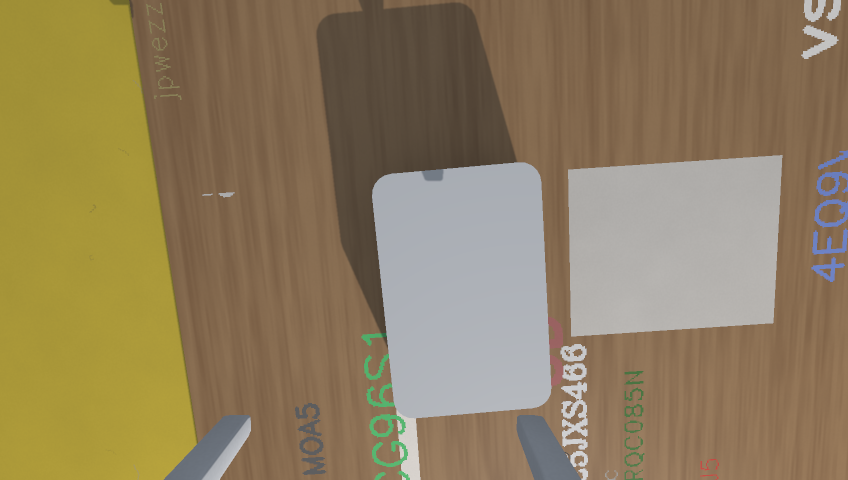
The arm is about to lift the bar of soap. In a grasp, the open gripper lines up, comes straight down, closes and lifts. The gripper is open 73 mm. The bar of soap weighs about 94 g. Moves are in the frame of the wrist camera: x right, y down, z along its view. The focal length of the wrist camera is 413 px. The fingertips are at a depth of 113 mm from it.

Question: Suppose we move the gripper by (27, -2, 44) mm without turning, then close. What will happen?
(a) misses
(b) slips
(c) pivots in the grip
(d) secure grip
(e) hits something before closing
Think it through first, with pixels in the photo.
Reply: Open fingertips: (369, 367) and (561, 367)
Their height above the table: 12 mm
Way in: clear.
The fingers overlap it by 14 mm from their tips.
Width at the pads: 55 mm
Once gripped, the pads press on it head-on.
Weight: about 94 g
Center of mass: (461, 286), 32 mm horizontally from the middle of where it's gripped
The pads can hold that.
Answer: d

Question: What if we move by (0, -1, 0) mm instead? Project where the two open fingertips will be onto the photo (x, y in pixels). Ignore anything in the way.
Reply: (250, 418) and (516, 418)

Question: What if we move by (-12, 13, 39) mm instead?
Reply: (263, 412) and (460, 412)

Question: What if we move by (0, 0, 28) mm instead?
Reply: (285, 386) and (498, 387)

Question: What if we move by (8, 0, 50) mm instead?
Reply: (324, 367) and (509, 367)

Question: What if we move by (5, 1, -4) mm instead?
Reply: (263, 435) and (539, 435)

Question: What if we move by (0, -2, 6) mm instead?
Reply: (260, 406) and (511, 407)

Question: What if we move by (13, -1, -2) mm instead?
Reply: (297, 422) and (566, 422)
